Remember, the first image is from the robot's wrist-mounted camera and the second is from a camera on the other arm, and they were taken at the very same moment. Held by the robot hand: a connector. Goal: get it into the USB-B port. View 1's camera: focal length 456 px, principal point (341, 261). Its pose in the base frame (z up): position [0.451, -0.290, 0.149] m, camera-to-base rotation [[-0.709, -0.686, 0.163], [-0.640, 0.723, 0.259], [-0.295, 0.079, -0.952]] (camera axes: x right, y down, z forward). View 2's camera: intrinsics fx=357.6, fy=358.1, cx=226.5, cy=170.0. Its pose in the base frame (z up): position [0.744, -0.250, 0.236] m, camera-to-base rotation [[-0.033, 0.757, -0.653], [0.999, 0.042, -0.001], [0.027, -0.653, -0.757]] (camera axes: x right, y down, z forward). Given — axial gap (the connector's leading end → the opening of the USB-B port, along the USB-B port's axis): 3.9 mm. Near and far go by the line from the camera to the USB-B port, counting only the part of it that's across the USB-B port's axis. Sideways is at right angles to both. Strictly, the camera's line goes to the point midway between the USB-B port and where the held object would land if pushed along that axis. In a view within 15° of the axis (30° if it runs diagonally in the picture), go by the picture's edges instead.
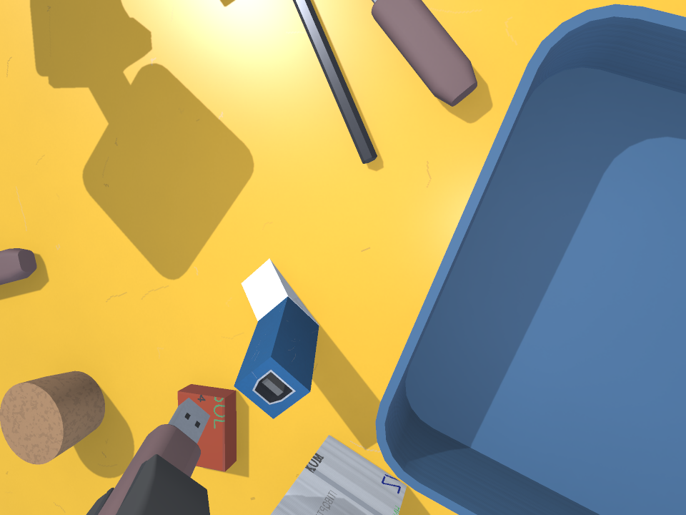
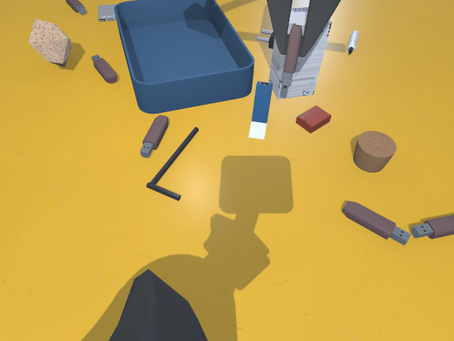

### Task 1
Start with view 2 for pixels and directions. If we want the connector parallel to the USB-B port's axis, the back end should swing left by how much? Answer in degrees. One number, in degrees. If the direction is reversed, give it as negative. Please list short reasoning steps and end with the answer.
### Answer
Tip at (287, 84)
50 mm back along its center line: (297, 25)
If it were straight, that would be at (297, 25)
The difference has a component of 0.2 px right
At about 1.2 px/mm, that's 0.2 / 1.2 = 0.2 mm
Its back end leans asin(0.2 / 50) = 0° that way
So: 0
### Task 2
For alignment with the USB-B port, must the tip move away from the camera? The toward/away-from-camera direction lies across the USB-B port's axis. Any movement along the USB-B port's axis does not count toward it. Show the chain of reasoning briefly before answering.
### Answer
View 2: tip at (287, 84), USB-B port at (264, 83)
View 1: tip at (191, 412), USB-B port at (272, 389)
Let g be the gap along the axis, d the offset away from view 2's camera, and s the offset to the right in view 2
s ≈ 20.1 mm
In view 2 it looks 1.6 mm out along the axis: 0.98 g + 0.19 d - 0.01 s = 1.6
In view 1 it looks -20.2 mm across the axis (right is positive): 0.84 d - 0.54 s = -20.2
Solving: g = 4.0 mm, d = -11.1 mm
So: yes
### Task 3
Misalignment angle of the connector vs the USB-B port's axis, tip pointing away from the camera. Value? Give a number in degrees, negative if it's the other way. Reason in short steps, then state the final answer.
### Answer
If it were straight, the connector would be seen about 79° from end-on
It's seen about 77° from end-on
Its back end leans 79 - 77 = 2° towards the camera, so its tip points away from the camera
So: +2
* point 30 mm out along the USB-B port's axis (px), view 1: (249, 477)
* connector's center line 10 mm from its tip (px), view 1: (177, 439)
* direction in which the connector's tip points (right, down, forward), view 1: [0.05, -0.37, 0.93]
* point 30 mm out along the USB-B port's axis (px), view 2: (269, 50)
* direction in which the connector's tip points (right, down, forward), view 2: [-0.10, 0.88, 0.46]
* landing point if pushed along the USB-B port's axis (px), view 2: (286, 89)
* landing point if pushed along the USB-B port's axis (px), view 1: (195, 403)
